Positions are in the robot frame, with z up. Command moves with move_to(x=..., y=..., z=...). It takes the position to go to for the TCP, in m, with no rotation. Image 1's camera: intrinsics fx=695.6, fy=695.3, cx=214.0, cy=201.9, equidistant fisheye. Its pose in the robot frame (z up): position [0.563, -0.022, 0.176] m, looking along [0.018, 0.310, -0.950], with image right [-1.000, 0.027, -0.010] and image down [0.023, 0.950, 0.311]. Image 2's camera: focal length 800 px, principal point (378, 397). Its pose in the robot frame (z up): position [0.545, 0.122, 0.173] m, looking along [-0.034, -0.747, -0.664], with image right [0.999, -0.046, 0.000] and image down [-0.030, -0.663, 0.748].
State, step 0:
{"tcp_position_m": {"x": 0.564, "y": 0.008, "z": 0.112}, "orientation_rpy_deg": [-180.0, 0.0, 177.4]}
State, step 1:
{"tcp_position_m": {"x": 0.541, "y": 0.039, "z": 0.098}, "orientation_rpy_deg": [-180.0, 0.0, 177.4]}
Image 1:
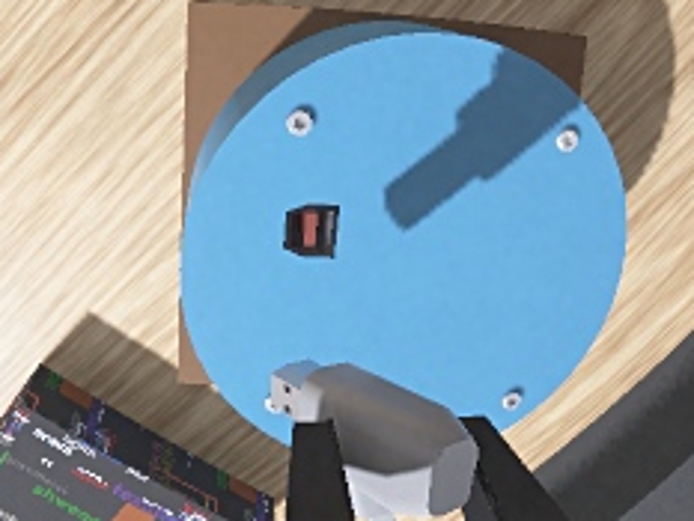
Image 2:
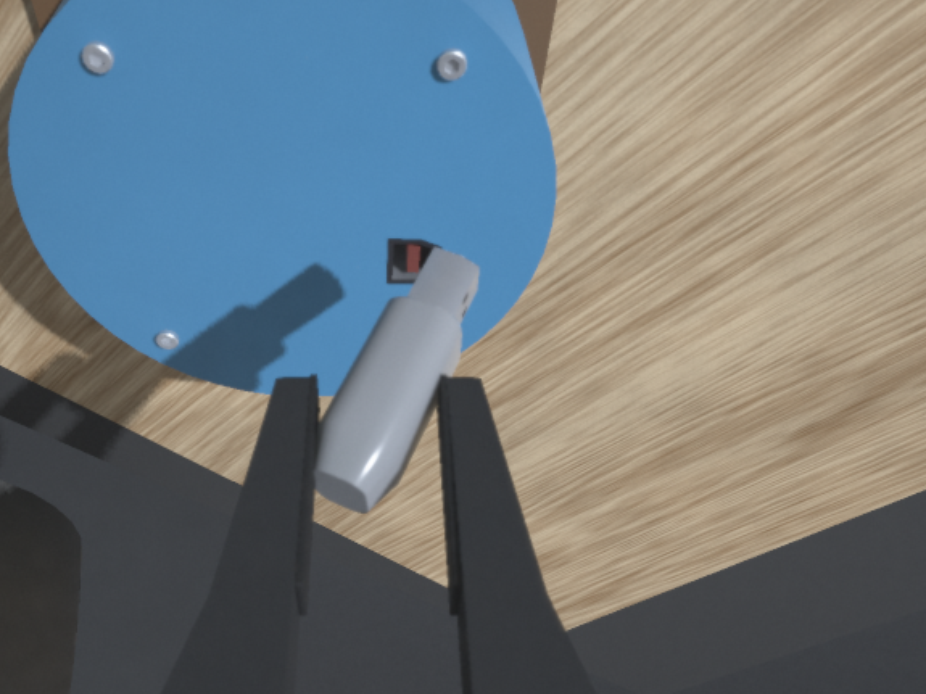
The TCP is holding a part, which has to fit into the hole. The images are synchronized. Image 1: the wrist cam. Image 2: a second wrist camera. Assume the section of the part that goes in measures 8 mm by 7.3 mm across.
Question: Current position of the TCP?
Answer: {"x": 0.541, "y": 0.039, "z": 0.098}
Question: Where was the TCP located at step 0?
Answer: {"x": 0.564, "y": 0.008, "z": 0.112}
